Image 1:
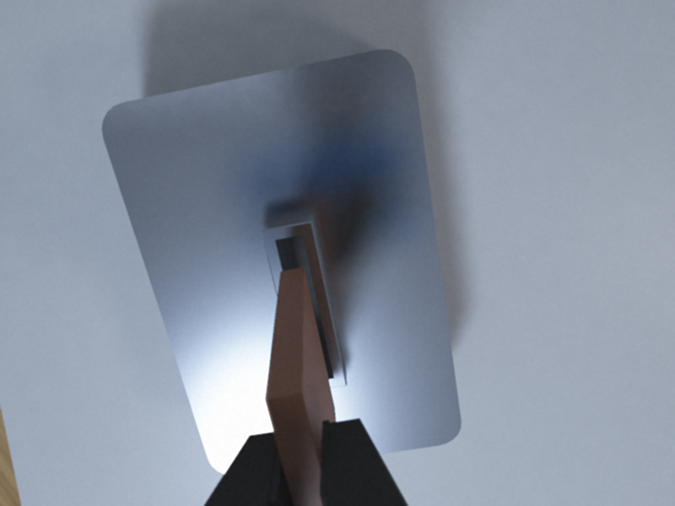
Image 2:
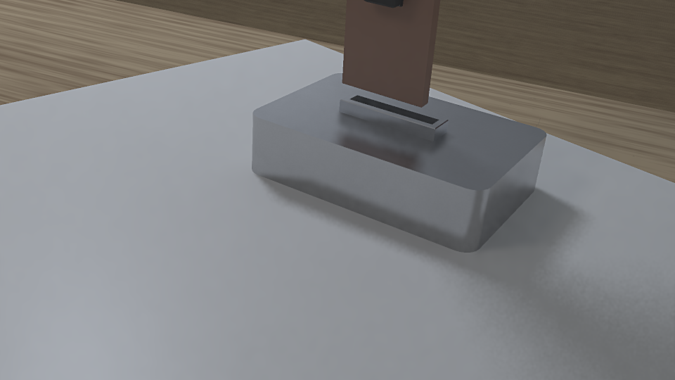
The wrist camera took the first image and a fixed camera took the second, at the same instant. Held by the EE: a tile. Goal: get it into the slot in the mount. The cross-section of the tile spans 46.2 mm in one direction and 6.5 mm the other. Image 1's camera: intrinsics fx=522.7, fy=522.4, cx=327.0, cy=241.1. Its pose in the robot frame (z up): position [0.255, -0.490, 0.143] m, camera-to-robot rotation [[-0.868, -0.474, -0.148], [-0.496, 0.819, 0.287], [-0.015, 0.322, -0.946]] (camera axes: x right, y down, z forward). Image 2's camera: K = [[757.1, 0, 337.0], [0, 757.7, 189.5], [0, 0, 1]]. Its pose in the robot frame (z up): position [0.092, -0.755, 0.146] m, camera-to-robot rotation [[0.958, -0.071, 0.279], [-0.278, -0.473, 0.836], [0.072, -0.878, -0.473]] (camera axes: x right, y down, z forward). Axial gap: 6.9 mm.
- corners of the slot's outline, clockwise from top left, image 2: (349, 99), (357, 95), (439, 119), (432, 124)
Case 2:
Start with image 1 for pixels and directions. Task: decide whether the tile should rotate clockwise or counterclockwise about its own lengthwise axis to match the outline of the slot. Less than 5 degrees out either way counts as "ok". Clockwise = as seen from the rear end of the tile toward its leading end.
ok
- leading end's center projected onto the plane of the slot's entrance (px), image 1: (310, 330)
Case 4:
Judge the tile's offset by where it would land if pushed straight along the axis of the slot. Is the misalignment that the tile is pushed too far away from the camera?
Yes
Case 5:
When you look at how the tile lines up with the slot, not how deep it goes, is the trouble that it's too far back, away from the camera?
Yes
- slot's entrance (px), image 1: (305, 312)
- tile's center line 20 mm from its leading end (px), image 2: (387, 55)
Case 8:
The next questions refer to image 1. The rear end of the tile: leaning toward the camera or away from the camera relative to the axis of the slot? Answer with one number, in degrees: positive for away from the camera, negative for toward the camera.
-2
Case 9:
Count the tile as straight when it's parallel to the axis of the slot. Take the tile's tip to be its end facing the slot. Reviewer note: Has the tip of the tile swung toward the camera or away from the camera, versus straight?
The tip has swung 2° away from the camera.
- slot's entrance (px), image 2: (393, 109)
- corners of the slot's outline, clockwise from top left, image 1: (274, 239), (302, 234), (334, 378), (309, 382)
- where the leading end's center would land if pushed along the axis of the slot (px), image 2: (382, 106)
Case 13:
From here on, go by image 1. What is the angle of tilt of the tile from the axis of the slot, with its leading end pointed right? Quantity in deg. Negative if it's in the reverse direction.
-3
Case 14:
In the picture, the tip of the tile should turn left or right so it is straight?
right
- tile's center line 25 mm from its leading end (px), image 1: (309, 392)
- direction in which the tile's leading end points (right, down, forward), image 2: [-0.05, 0.85, 0.52]
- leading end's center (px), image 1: (309, 342)
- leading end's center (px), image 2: (384, 93)
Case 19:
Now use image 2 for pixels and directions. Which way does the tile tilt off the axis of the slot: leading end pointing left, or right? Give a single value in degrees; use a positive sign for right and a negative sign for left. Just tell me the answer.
1
